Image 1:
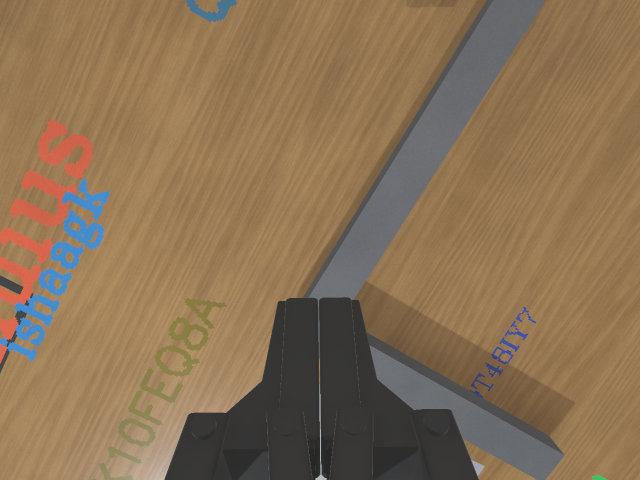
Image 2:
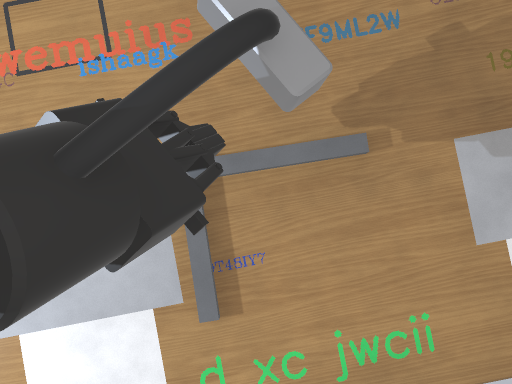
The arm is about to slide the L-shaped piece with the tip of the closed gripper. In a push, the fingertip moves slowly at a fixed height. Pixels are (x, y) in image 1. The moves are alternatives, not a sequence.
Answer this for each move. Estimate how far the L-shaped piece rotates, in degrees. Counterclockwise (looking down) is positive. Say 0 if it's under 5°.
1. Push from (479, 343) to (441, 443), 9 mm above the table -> -10
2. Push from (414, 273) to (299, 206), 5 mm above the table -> 0
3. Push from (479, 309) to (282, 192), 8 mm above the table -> 0
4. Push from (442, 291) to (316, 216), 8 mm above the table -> 0
